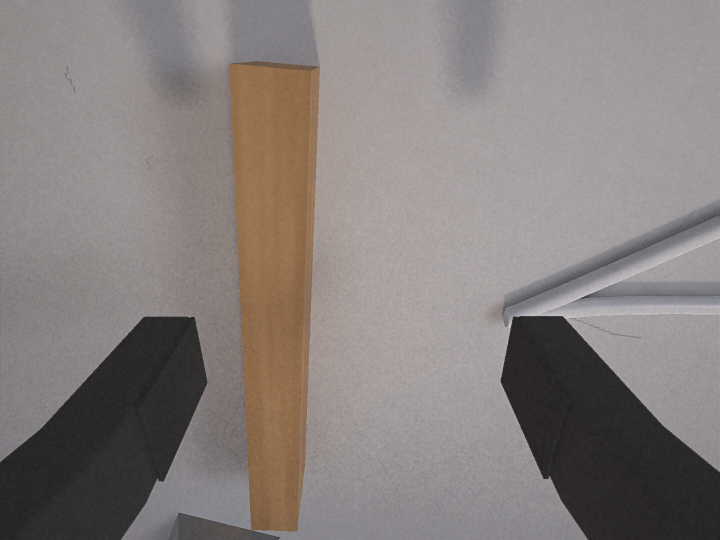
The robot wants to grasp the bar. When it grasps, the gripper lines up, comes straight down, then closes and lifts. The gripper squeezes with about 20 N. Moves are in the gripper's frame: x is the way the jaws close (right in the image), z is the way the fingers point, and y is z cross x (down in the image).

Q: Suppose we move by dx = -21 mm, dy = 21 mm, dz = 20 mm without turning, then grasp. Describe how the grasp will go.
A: The fingers miss it, and close on air.

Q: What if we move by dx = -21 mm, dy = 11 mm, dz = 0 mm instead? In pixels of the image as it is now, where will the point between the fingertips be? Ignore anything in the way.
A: [256, 391]

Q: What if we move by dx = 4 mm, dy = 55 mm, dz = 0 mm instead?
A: [371, 522]

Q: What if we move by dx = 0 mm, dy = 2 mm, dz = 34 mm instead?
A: [354, 281]

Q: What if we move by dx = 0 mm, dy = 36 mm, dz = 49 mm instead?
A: [354, 347]
